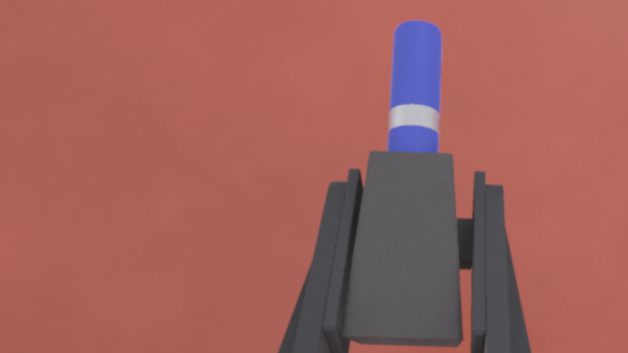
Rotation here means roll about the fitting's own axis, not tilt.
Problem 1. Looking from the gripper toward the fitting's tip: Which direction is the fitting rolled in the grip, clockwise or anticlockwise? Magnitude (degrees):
Clockwise, 2 degrees
